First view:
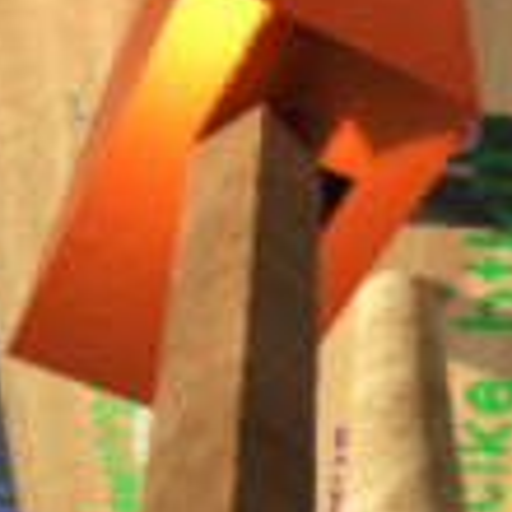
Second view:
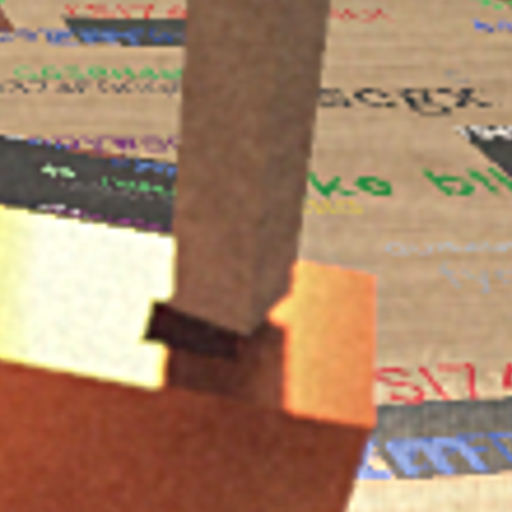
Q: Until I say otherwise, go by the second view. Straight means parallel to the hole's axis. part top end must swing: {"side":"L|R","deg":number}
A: {"side":"R","deg":6}
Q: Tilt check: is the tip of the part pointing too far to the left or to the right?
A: right
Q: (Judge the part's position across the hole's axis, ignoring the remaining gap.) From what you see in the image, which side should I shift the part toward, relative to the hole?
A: The left
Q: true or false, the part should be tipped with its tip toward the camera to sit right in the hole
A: true
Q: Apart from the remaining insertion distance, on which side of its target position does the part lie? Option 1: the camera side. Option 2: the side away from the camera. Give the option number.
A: 2
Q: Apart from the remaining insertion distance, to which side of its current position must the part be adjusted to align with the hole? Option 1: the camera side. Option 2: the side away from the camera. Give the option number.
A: 1
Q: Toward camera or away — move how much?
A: 5.0 mm toward the camera.
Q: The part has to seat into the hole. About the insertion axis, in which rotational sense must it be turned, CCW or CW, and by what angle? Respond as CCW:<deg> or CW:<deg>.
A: CCW:25
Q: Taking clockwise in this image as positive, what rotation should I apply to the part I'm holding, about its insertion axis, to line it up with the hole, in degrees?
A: -25°
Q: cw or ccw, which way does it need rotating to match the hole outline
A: ccw
